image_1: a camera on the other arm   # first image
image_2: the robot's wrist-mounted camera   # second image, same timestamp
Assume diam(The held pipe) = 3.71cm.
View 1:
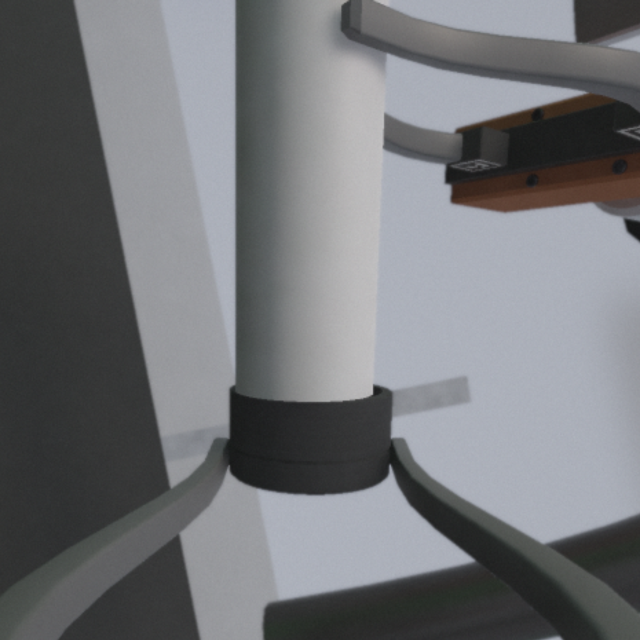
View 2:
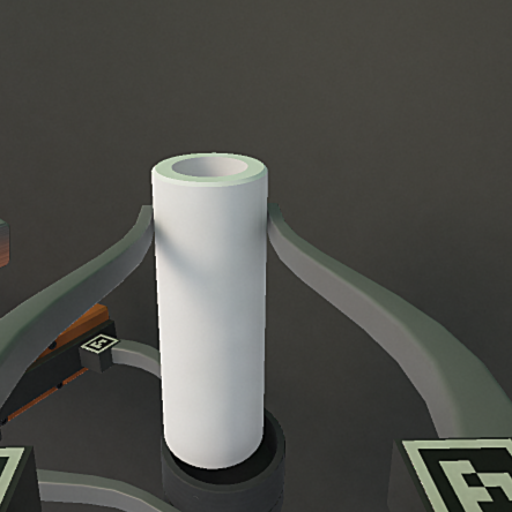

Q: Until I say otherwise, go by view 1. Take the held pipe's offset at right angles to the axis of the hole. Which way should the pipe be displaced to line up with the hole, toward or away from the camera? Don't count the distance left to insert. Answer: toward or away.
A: away

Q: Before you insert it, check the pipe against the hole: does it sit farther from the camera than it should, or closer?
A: Closer

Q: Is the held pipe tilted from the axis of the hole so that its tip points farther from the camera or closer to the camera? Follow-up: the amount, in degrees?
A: 0 degrees
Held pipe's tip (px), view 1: (304, 390)
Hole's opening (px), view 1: (311, 388)
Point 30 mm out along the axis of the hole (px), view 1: (313, 278)
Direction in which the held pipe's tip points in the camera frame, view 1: [-0.02, 0.98, 0.18]
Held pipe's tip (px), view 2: (213, 427)
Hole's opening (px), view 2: (222, 437)
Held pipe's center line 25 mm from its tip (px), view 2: (212, 370)
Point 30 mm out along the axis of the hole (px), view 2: (222, 368)
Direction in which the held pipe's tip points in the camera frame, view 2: [0.01, 0.96, 0.28]
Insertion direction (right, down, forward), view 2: [0.01, 0.96, 0.28]
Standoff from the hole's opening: 0.2 mm
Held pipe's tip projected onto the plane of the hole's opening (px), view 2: (213, 427)
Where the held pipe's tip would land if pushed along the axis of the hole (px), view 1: (304, 391)
